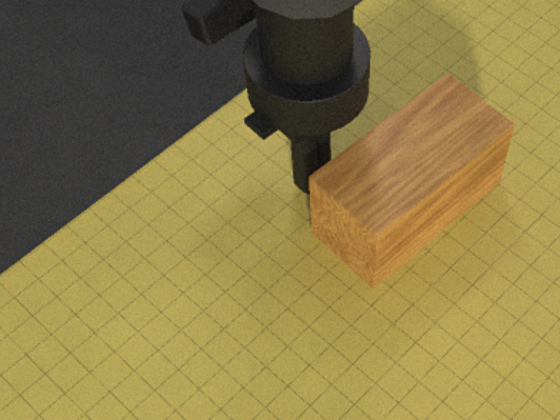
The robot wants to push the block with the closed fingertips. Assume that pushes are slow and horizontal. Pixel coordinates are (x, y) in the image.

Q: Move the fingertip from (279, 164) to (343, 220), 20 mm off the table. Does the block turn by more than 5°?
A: Yes
